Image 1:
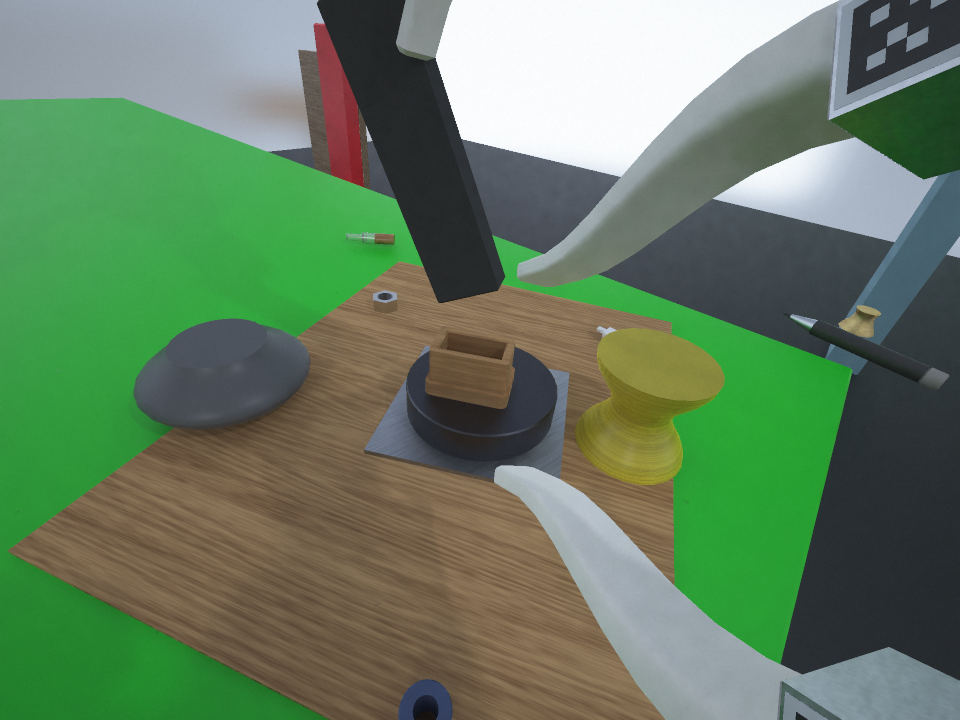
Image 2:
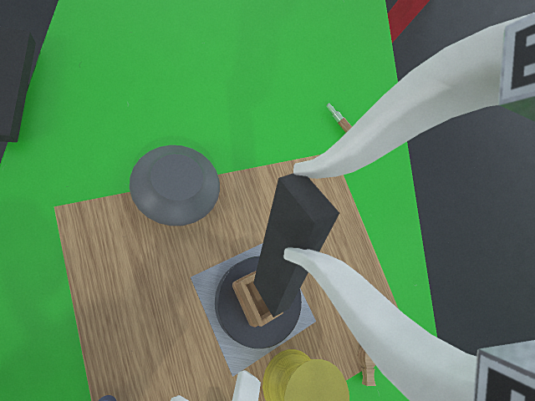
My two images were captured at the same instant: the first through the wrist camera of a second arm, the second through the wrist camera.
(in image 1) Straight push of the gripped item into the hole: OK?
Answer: No. Tilt the gripped item's rear end 23.0° to the right and 7.1° toward the viewer, pivoting on its tip. Move the gripped item 3 mm to the right and 2 mm away from the viewer. Then push it straight in.
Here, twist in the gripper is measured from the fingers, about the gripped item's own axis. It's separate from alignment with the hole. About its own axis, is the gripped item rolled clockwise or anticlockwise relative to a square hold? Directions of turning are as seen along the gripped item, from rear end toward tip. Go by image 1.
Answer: anticlockwise
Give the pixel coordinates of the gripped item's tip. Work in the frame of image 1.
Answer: [472, 291]
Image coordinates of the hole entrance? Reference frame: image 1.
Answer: [473, 344]
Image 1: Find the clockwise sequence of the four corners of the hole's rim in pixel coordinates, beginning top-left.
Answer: [447, 330], [507, 341], [501, 359], [438, 347]
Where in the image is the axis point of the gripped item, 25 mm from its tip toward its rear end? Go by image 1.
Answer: [455, 243]
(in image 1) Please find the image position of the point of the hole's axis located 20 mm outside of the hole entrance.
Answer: [476, 312]
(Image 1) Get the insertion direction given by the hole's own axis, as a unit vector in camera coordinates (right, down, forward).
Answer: [-0.07, 0.81, 0.59]
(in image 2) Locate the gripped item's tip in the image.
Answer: [270, 296]
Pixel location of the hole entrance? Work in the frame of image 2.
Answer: [262, 297]
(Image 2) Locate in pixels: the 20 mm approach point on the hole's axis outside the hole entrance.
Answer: [269, 297]
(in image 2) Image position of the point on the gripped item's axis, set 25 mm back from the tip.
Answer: [275, 282]
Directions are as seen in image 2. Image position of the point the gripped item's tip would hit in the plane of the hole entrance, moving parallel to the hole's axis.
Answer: [259, 296]
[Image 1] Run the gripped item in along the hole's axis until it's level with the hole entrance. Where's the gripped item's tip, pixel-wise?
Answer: [468, 345]
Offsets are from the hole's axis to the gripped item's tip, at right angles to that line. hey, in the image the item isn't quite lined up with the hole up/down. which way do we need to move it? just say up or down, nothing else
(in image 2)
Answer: down
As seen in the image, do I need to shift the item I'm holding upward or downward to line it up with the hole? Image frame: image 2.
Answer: downward
